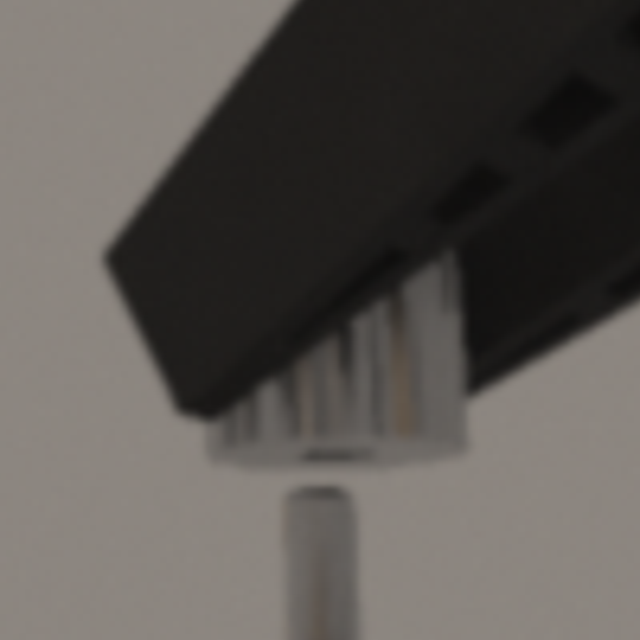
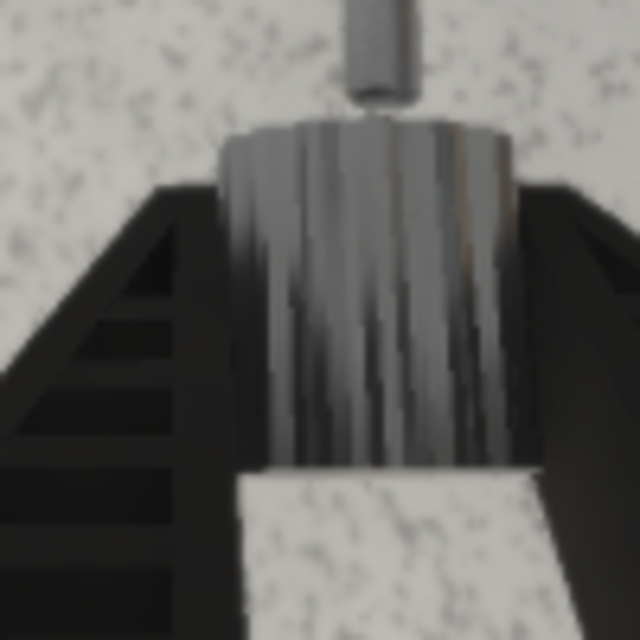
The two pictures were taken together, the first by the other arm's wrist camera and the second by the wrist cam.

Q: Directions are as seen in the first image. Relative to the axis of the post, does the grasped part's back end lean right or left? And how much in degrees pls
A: left, 0.9 degrees
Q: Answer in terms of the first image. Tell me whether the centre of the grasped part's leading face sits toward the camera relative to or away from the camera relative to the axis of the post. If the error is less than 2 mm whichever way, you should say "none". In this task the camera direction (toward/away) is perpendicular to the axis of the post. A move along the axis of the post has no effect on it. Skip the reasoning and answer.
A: none
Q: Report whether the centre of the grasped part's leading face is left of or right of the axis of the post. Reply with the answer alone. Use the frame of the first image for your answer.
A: right
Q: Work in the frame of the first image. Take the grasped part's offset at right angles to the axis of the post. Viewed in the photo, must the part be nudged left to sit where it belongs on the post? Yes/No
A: Yes
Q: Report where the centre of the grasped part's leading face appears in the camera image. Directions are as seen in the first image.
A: (336, 455)
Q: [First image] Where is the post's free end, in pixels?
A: (318, 491)
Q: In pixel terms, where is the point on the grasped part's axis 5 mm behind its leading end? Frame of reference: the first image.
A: (333, 388)
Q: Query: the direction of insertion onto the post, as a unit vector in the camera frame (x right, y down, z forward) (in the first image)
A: [0.00, 0.90, -0.44]
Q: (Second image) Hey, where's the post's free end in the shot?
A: (382, 106)
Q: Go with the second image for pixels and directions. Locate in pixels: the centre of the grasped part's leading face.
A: (365, 144)
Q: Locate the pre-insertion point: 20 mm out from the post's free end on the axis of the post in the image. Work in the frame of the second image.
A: (387, 431)
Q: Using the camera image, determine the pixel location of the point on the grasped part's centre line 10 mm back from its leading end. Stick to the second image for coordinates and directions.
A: (373, 304)
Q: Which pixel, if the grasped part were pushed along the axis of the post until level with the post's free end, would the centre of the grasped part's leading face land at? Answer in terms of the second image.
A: (365, 102)
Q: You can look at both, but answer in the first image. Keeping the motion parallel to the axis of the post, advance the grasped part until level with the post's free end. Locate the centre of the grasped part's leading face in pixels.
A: (337, 492)
